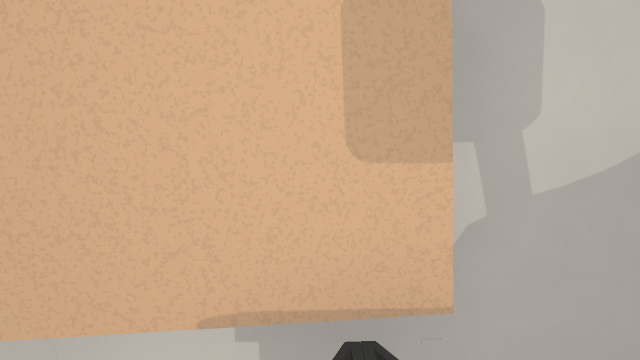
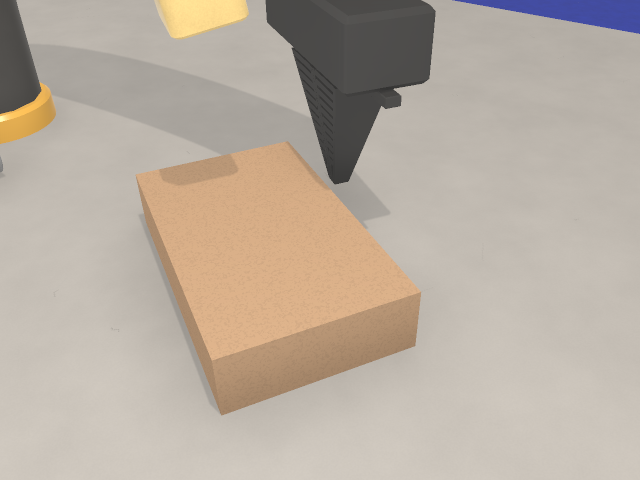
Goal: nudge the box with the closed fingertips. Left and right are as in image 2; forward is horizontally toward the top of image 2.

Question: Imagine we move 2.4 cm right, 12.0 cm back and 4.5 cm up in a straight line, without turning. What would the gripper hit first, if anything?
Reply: Nothing
